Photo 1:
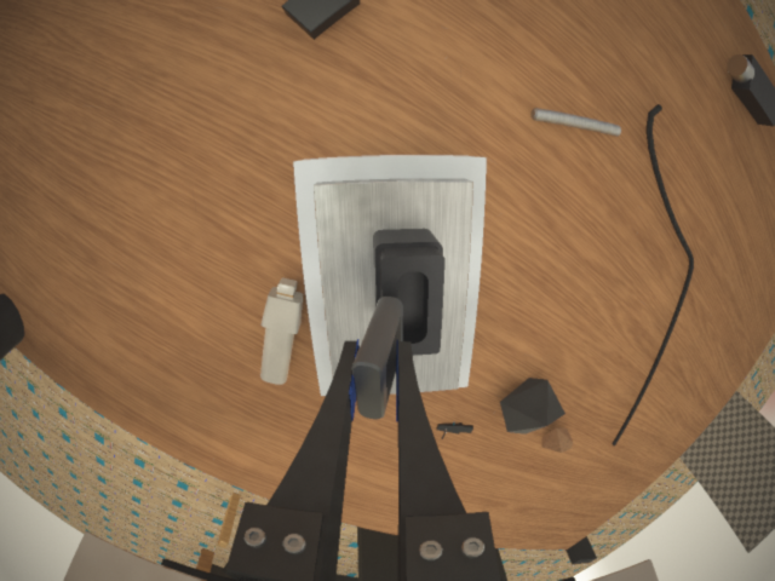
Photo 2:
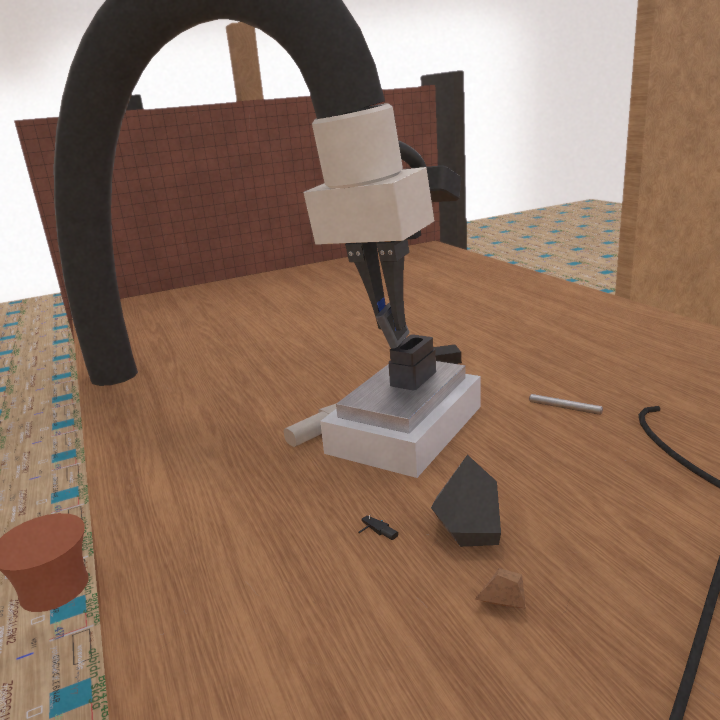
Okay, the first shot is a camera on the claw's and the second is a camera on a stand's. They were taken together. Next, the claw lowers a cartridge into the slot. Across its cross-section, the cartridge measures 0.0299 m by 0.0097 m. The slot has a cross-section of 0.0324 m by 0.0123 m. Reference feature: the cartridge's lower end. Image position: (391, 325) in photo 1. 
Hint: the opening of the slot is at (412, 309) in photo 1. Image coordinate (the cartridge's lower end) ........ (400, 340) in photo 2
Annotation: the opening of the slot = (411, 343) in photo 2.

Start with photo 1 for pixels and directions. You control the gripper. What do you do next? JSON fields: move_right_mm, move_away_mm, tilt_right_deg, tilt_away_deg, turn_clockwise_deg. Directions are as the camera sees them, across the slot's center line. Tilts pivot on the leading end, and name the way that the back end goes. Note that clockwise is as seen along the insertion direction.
{"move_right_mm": 10.0, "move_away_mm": -3.1, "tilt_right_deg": 18, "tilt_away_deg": -9, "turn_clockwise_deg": -1}
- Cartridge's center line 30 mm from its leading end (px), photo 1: (372, 383)
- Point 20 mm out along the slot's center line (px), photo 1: (420, 334)
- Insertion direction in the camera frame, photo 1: [-0.07, -0.40, 0.92]
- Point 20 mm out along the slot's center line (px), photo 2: (410, 323)
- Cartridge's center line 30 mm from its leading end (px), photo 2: (387, 313)
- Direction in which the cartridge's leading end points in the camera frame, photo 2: [0.42, 0.83, 0.37]
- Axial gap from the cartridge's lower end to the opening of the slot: 4 mm
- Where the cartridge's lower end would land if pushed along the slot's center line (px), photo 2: (400, 344)
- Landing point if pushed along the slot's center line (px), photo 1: (390, 321)
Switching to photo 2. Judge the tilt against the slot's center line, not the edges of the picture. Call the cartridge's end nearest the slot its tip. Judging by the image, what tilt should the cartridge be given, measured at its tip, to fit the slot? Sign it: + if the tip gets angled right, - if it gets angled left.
-20°
